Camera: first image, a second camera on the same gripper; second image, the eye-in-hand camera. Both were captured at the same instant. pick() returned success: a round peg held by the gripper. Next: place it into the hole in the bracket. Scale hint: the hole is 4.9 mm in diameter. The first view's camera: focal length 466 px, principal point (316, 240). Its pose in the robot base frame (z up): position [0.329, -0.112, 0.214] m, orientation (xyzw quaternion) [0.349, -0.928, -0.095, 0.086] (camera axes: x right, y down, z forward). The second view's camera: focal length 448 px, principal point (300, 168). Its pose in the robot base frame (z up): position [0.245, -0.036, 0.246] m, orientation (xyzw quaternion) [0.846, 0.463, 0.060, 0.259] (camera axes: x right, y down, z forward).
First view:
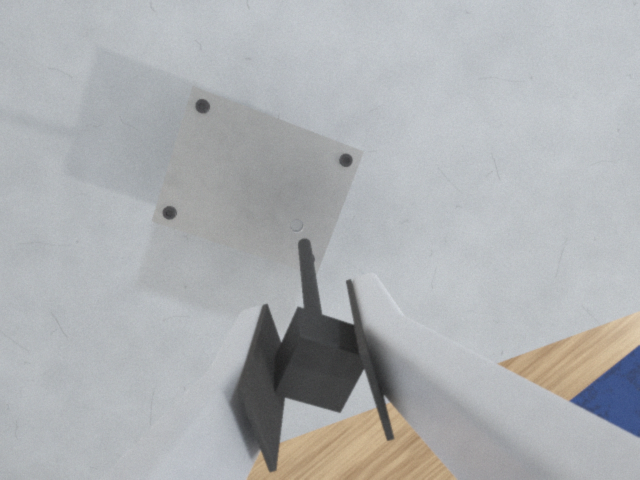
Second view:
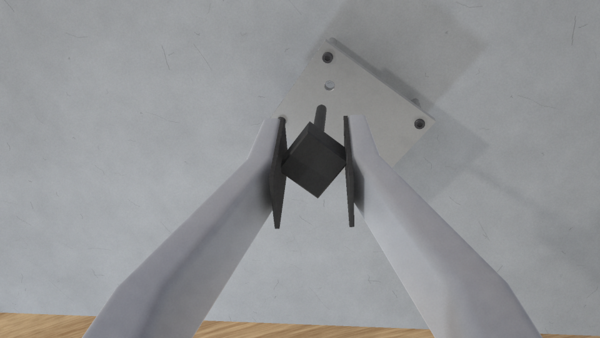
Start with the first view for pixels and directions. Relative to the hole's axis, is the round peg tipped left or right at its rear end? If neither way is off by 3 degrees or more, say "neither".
neither
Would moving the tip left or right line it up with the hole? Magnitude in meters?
Left, 0.0009 m
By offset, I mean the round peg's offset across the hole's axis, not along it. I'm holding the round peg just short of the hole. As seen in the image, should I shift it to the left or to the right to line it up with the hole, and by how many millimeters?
To the left, 0.9 mm
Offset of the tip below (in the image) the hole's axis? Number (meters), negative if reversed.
-0.0003
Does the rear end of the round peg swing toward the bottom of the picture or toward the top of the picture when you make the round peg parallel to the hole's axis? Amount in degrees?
Up, 9 degrees
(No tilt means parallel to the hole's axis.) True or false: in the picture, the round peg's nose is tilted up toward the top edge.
True
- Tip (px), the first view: (304, 244)
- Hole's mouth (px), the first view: (296, 226)
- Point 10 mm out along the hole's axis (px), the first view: (298, 231)
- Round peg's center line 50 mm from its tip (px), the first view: (315, 328)
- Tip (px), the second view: (321, 109)
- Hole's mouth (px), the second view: (329, 85)
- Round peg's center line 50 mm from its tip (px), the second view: (315, 147)
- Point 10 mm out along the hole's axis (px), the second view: (327, 93)
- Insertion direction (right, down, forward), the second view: [0.14, -0.49, 0.86]
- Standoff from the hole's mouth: 0.0304 m
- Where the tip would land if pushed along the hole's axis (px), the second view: (327, 85)
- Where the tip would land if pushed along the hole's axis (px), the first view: (299, 225)
